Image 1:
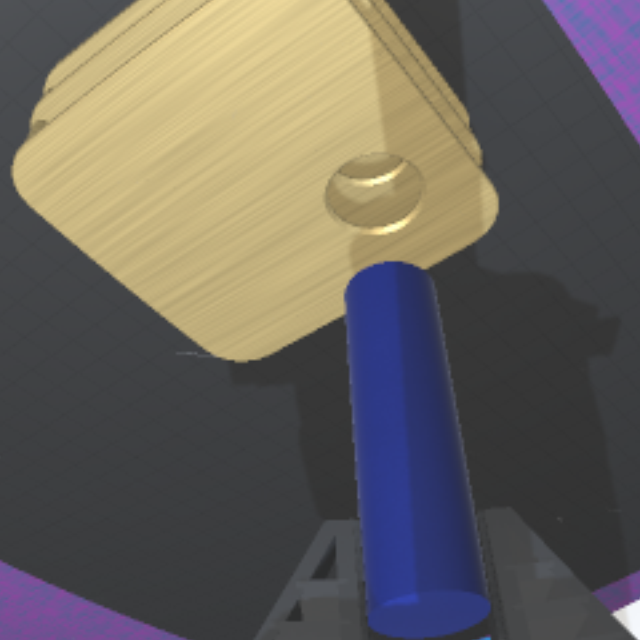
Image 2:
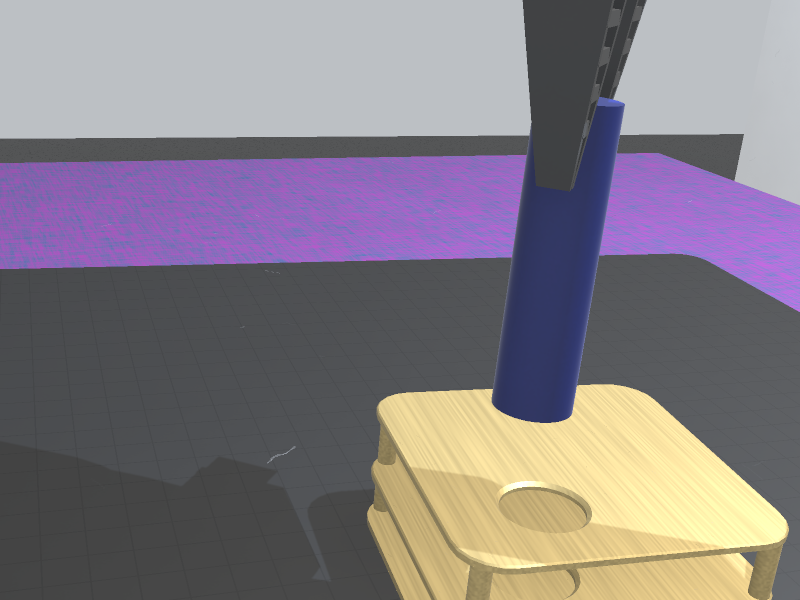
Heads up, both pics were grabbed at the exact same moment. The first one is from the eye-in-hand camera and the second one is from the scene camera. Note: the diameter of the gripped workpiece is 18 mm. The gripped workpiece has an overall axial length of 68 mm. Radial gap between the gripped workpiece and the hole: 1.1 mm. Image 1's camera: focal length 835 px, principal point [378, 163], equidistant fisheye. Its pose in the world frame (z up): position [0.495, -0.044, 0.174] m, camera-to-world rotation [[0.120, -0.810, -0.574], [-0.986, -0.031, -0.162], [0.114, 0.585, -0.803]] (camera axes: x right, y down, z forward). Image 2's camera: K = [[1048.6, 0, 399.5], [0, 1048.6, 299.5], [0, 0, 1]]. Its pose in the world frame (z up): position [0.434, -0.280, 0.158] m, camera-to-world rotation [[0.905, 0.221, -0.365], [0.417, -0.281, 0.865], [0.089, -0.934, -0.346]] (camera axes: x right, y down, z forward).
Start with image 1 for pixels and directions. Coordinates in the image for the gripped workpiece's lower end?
[389, 294]

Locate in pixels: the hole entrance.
[375, 195]

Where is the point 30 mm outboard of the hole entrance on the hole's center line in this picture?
[393, 294]

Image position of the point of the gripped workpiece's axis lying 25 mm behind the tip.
[402, 394]

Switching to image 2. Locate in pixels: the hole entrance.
[543, 506]

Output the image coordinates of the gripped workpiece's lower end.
[531, 405]

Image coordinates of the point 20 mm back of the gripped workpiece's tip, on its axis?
[545, 320]

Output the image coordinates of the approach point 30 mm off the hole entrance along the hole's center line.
[562, 386]

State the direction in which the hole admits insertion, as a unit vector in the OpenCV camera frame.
[-0.09, 0.93, 0.35]

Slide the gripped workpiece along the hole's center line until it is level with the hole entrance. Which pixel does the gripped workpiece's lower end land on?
[517, 500]

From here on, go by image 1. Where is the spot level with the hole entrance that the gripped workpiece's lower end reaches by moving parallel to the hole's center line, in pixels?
[376, 216]

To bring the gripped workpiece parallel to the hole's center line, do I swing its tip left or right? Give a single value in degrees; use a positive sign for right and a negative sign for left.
-2

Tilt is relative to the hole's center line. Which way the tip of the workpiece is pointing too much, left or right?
It points too much to the right.

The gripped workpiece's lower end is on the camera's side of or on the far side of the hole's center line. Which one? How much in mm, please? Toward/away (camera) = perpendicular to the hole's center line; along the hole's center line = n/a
5.9 mm to the far side

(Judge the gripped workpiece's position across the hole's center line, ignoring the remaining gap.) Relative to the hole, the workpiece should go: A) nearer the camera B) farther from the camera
A

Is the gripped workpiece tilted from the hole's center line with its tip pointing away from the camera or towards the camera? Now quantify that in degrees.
1° away

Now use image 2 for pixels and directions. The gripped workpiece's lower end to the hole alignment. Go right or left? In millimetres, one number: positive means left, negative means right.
-5.9
